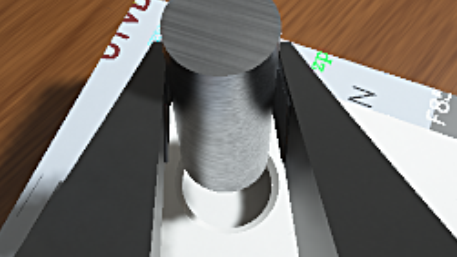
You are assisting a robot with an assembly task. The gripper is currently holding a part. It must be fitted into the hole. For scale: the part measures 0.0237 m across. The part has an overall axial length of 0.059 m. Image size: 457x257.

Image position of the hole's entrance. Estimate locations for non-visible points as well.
(226, 180)

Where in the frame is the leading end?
(224, 149)

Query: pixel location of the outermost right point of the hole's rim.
(272, 184)

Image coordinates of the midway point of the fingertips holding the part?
(220, 64)

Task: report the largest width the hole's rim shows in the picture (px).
91

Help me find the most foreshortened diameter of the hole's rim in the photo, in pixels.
87

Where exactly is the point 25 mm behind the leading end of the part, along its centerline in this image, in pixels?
(222, 105)

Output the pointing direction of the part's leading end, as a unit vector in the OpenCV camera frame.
[0.06, 0.60, 0.80]

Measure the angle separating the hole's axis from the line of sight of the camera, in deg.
21.3

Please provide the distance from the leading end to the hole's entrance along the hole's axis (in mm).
14.1

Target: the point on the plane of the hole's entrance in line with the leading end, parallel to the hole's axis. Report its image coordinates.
(223, 169)

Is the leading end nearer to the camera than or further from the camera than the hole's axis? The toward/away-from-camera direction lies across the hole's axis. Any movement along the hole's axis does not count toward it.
Further

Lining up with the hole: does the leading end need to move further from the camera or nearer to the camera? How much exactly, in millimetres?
3.1 mm nearer

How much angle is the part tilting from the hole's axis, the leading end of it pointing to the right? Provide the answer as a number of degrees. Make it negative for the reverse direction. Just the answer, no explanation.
2.0

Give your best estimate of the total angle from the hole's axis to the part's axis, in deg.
2.0
